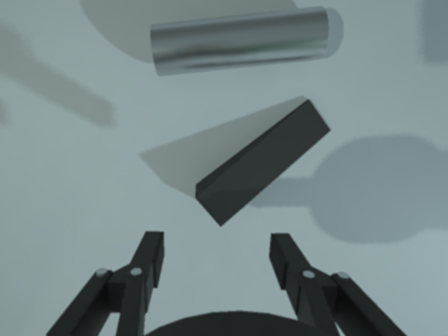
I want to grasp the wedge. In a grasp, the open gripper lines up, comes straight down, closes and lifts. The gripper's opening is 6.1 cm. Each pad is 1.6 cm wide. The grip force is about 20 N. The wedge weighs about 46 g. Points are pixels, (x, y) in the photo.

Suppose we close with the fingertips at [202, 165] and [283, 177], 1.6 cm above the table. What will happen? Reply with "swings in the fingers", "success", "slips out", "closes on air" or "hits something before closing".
slips out
